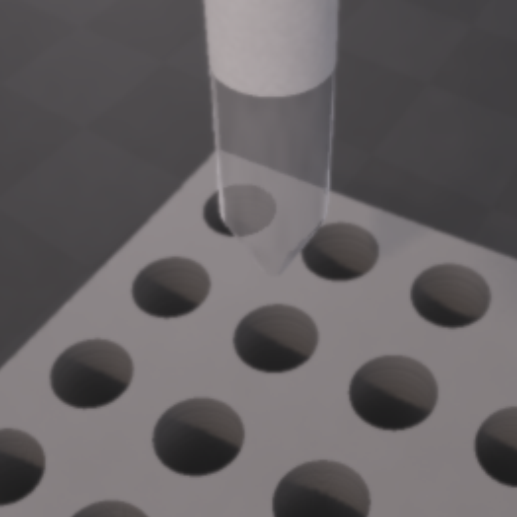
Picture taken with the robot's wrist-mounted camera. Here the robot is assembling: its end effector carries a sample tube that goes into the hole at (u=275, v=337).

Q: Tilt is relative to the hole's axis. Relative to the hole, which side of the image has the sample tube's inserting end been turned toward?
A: Left

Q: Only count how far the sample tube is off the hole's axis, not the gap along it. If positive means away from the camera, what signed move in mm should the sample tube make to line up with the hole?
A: +10.3 mm

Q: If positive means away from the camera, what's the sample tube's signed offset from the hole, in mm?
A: -10.3 mm
